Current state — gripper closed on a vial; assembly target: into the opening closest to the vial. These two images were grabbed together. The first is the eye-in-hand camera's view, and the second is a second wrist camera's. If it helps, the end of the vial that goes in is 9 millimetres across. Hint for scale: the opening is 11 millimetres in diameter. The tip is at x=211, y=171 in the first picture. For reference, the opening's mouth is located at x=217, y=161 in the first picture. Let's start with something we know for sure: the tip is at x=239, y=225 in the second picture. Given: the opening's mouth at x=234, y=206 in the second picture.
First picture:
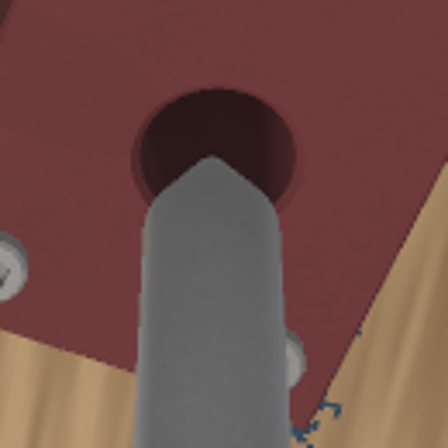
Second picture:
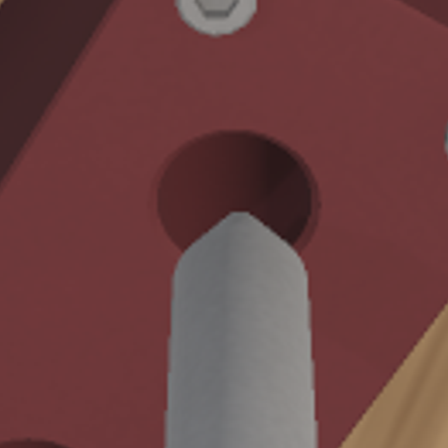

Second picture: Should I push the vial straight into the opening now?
Yes. It's lined up and straight, so slide it straight in.
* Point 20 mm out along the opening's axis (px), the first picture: x=219, y=320
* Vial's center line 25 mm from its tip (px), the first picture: x=212, y=381
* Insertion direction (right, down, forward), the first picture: [0.00, -0.46, 0.89]
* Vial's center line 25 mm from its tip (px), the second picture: x=240, y=434
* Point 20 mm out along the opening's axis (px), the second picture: x=234, y=363
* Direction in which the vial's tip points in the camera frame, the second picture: [0.00, -0.46, 0.89]
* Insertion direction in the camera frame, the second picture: [0.00, -0.46, 0.89]
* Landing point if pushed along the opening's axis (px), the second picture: x=239, y=211
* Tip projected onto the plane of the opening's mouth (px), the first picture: x=211, y=157
